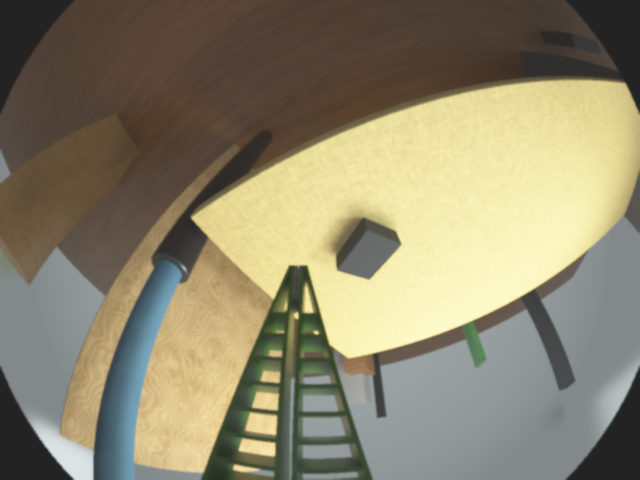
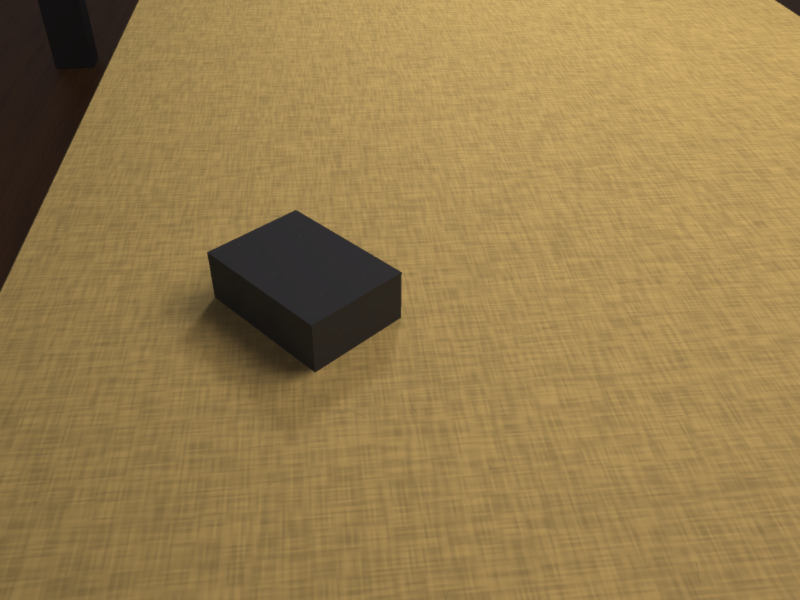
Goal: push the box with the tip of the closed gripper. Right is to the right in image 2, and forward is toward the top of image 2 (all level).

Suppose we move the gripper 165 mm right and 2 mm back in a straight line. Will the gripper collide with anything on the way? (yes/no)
no
